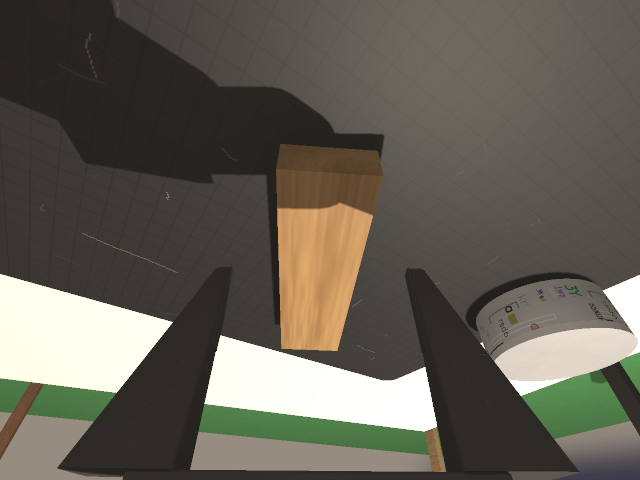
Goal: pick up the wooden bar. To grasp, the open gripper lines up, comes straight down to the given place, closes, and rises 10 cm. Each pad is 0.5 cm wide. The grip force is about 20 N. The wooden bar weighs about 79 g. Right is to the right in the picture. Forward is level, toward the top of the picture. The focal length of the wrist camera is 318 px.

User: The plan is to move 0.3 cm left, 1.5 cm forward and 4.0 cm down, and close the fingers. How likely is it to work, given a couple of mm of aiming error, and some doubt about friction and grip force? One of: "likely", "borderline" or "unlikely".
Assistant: likely
